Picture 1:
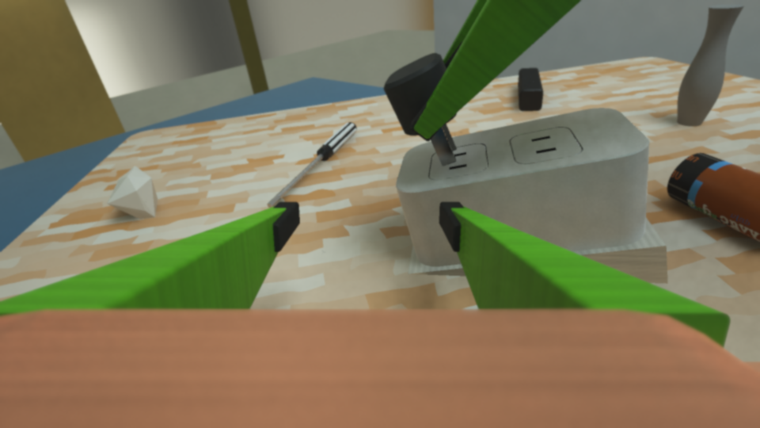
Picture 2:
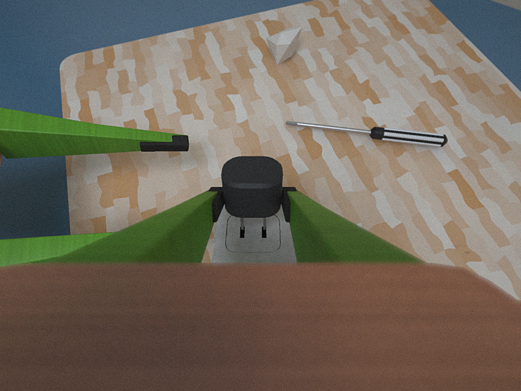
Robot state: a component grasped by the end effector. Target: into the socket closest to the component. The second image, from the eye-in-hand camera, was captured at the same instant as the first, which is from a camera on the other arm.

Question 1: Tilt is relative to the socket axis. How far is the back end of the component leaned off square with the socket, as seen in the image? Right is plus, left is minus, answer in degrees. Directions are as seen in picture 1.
-10.5°

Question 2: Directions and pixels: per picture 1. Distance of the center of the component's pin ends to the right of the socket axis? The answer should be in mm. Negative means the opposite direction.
-3.1

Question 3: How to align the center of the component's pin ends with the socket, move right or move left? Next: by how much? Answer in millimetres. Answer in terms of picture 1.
Right, 3.1 mm
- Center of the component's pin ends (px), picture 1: (450, 157)
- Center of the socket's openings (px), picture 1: (458, 160)
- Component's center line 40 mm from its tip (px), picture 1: (412, 72)
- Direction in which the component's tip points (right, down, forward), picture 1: [0.45, 0.79, 0.41]
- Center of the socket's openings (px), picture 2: (253, 232)
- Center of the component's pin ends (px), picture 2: (253, 225)
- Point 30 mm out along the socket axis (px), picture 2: (251, 203)
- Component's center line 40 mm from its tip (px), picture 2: (252, 172)
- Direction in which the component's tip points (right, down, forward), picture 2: [0.00, 0.72, 0.69]
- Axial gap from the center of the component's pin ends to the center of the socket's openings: 2.1 mm
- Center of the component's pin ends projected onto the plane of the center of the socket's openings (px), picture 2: (253, 227)
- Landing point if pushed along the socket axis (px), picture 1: (450, 161)

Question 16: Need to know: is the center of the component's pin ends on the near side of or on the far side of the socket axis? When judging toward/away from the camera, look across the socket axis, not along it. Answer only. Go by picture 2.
Far side

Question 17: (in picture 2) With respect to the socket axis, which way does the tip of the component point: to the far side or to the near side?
Near side

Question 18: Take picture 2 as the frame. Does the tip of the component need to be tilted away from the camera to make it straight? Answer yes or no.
yes
